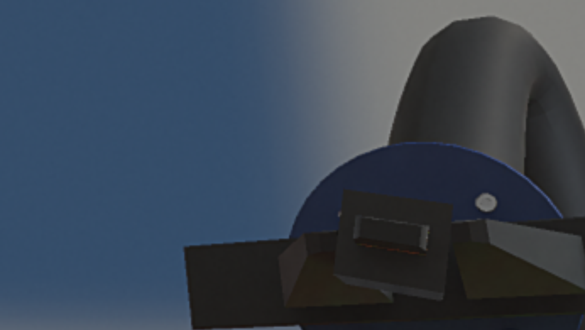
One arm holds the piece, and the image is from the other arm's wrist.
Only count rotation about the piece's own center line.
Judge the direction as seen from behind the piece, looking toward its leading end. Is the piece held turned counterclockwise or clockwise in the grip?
Counterclockwise
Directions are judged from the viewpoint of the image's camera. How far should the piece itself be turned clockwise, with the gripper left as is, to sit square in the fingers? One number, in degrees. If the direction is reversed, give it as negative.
-14
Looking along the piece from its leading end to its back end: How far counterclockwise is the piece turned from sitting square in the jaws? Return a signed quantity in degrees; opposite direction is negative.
-14
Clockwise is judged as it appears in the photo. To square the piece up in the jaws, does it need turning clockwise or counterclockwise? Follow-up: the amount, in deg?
Counterclockwise, 14°
